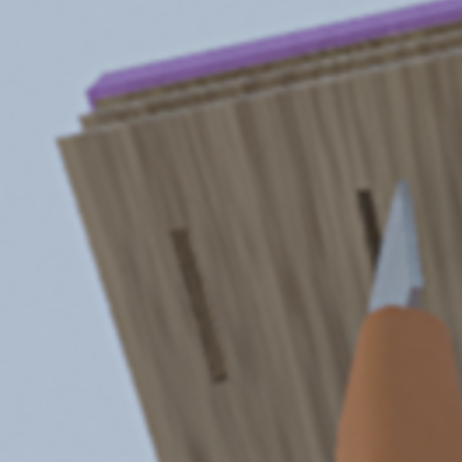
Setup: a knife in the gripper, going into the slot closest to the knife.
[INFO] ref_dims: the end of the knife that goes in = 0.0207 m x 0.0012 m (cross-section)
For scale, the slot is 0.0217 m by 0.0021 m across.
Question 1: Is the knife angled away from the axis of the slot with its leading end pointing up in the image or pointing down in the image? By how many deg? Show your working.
Leading end at (385, 245)
50 mm back along its center line: (391, 358)
If it were straight, that would be at (396, 352)
The difference has a component of 5.3 px down in the image
At about 9.16 px/mm, that's 5.3 / 9.16 = 0.6 mm
Its rear end leans asin(0.6 / 50) = 1° that way, so its leading end points up in the image
Answer: Up, 1°
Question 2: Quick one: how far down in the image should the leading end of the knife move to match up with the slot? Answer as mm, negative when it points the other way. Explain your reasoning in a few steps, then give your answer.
Leading end at (385, 245), slot at (381, 270)
Gap along the axis ≈ 2.5 mm
Pushed straight in, it lands at (384, 241)
Its miss has a component of 28.4 px up in the image
Scale that way ≈ 7.36 px/mm
Offset = 28.4 / 7.36 = 3.9 mm
Answer: 3.9
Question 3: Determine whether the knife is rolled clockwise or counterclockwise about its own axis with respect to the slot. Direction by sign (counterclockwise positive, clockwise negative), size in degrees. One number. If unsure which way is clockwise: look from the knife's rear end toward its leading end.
-25
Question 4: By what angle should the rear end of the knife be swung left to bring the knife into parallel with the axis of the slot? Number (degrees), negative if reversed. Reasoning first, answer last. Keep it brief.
Leading end at (385, 245)
50 mm back along its center line: (391, 358)
If it were straight, that would be at (396, 352)
The difference has a component of 5.7 px left
At about 9.24 px/mm, that's 5.7 / 9.24 = 0.6 mm
Its rear end leans asin(0.6 / 50) = 1° that way, so its leading end points right
Answer: -1
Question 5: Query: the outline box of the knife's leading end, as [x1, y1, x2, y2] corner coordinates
[376, 216, 393, 273]
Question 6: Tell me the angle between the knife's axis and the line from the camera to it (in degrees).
13°
